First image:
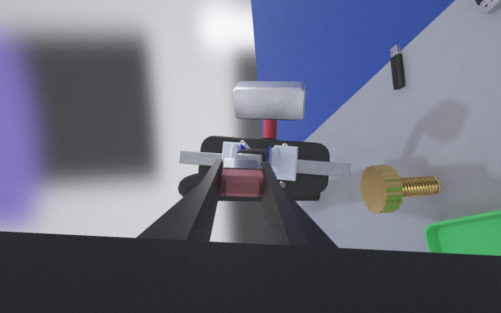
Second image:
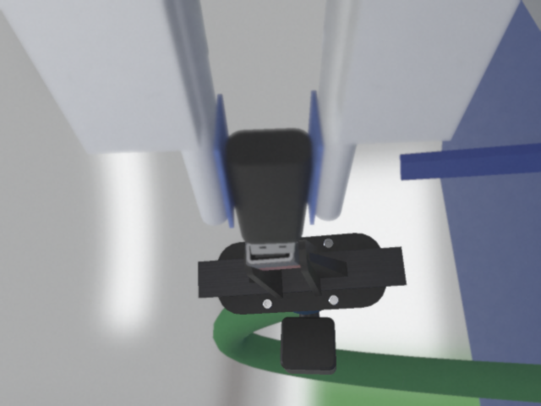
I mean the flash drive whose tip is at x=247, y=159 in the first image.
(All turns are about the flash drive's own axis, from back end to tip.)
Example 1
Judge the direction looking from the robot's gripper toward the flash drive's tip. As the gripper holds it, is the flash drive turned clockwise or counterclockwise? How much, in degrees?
0.0°
